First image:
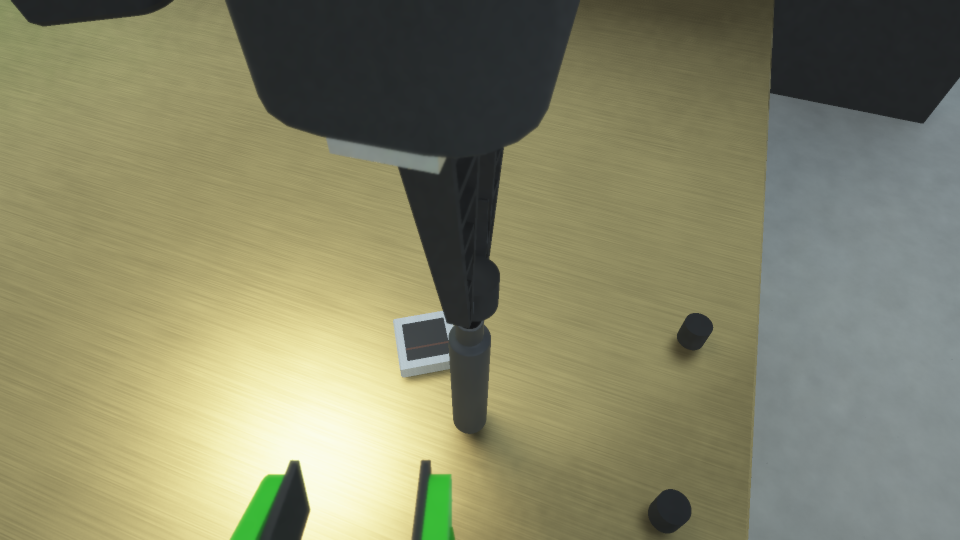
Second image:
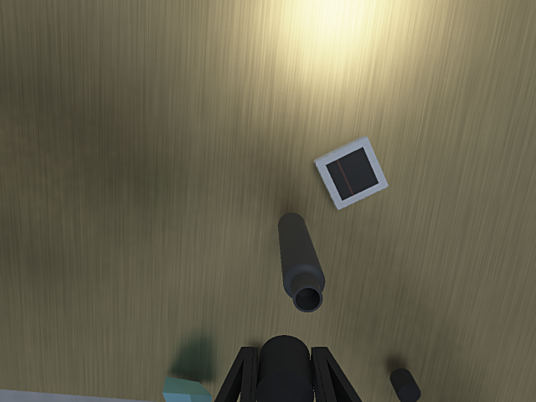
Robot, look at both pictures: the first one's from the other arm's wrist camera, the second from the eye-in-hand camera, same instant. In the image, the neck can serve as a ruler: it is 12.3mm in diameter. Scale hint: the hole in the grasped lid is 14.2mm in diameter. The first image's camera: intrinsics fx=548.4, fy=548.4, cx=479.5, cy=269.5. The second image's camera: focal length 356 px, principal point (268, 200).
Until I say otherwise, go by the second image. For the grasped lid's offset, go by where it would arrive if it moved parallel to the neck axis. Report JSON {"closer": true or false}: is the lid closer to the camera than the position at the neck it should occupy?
{"closer": false}

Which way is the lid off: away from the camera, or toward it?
away

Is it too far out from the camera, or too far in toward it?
Too far out from the camera, 3.5 mm.

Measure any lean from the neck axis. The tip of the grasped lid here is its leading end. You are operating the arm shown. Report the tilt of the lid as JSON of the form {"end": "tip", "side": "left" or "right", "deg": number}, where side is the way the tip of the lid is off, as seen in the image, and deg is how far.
{"end": "tip", "side": "right", "deg": 3}

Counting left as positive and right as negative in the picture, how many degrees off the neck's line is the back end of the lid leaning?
3°

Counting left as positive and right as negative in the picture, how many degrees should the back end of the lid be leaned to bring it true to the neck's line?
-3°

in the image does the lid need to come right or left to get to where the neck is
right

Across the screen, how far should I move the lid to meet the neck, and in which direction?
11.4 mm to the right

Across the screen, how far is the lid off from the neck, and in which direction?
11.4 mm to the left
